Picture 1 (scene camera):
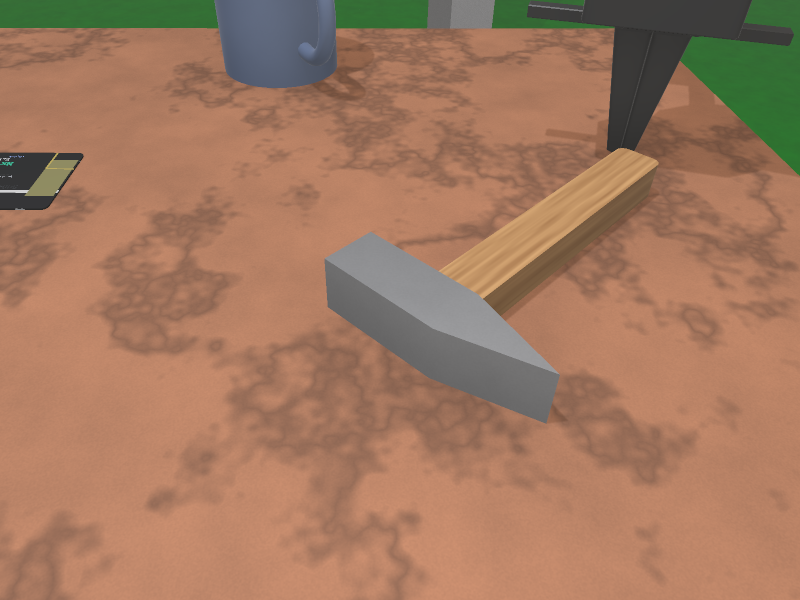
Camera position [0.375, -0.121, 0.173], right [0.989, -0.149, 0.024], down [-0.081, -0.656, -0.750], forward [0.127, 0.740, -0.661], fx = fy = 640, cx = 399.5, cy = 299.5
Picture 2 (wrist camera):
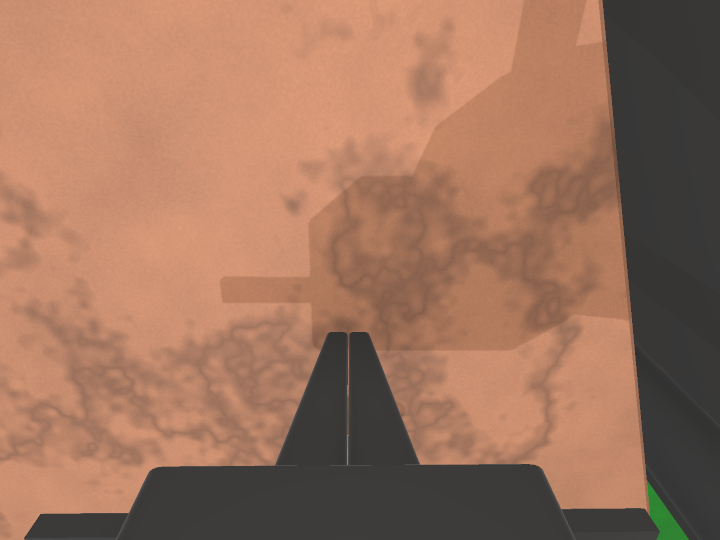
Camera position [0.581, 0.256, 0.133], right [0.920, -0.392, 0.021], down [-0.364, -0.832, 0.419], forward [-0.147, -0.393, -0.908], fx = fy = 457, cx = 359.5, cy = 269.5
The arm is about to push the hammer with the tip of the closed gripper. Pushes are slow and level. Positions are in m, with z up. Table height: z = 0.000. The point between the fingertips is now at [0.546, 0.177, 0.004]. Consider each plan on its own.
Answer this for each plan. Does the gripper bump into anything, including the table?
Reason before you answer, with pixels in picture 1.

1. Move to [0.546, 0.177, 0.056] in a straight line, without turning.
Path of the gripper's tip: [619, 149] to [645, 55]
Height above the table: 0.004 m to 0.056 m
Nothing is in the way.
Answer: No.

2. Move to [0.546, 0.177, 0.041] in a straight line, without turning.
Path of the gripper's tip: [619, 149] to [637, 85]
Height above the table: 0.004 m to 0.041 m
Nothing is in the way.
Answer: No.

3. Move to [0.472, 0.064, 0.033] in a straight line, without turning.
Path of the gripper's tip: [619, 149] to [573, 235]
Height above the table: 0.004 m to 0.033 m
After 0.022 m, a finger hits the hammer at [623, 148].
Answer: Yes.

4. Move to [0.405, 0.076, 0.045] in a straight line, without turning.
Path of the gripper's tip: [619, 149] to [392, 200]
Height above the table: 0.004 m to 0.045 m
Nothing is in the way.
Answer: No.
